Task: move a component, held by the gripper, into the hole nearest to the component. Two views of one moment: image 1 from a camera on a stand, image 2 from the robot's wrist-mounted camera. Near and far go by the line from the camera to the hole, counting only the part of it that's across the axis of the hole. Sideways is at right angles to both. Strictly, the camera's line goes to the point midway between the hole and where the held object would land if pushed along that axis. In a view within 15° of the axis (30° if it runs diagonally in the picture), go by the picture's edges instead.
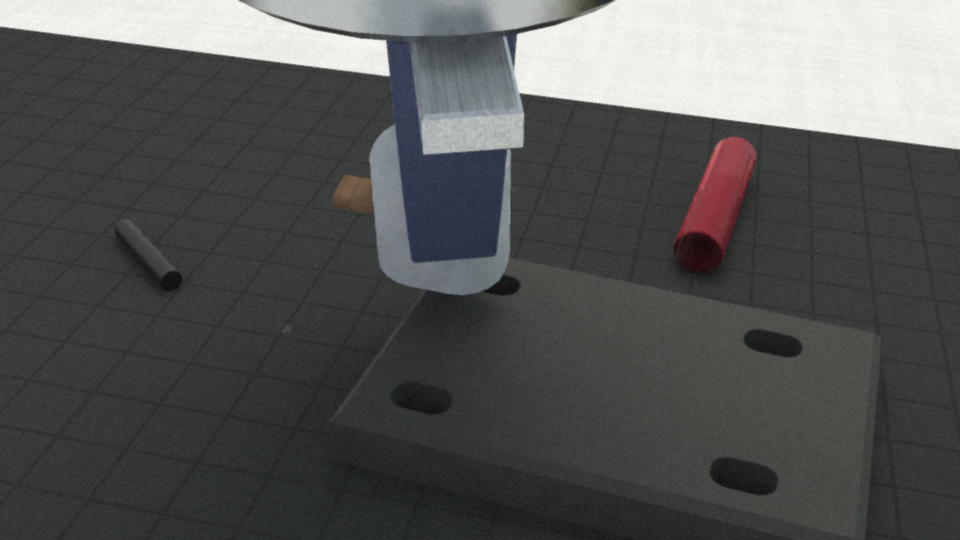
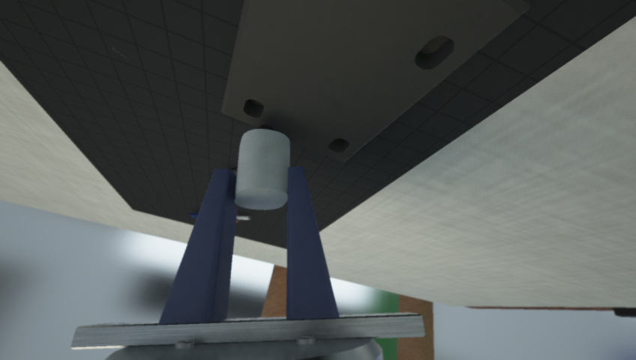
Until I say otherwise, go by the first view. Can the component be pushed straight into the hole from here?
No. Tilt the component's rear end 2.5 deg right and 12.2 deg to the far side, pivoting on its tip. Twist it 3.1 deg clockwise, as seen from its rear end. Move the component 9.4 mm right and 5.0 mm to the far side. Then push it straight in.
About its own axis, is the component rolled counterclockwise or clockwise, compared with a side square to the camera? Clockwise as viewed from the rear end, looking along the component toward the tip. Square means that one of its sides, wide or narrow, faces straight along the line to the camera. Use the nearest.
Clockwise
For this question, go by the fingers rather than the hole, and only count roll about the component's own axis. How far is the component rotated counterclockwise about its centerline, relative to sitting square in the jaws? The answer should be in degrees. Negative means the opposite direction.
-22.0
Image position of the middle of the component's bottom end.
(445, 283)
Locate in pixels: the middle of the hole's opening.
(493, 282)
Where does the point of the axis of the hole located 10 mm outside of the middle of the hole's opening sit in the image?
(495, 239)
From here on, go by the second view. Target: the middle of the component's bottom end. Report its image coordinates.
(265, 131)
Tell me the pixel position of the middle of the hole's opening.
(253, 109)
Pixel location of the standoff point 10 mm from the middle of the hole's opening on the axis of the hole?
(246, 128)
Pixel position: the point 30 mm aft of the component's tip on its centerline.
(261, 196)
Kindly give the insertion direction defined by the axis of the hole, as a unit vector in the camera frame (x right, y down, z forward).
[0.17, -0.87, 0.46]
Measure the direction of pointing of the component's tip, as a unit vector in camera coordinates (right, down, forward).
[-0.03, -0.91, 0.40]
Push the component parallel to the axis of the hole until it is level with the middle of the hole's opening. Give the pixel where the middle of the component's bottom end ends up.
(266, 126)
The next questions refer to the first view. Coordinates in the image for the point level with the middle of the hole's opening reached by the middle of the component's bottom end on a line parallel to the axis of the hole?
(444, 294)
